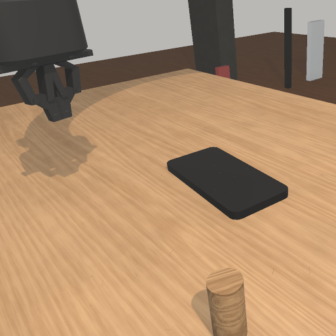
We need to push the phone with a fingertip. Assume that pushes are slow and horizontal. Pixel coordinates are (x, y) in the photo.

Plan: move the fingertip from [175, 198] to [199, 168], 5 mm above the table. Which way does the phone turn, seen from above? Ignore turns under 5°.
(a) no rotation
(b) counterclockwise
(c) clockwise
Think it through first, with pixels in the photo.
In the photo, it goes mostly up.
The center of mass is at [223, 177].
The push's line passes left of the center of mass.
Pushing up, left of the center of mass, turns it clockwise.
Answer: c
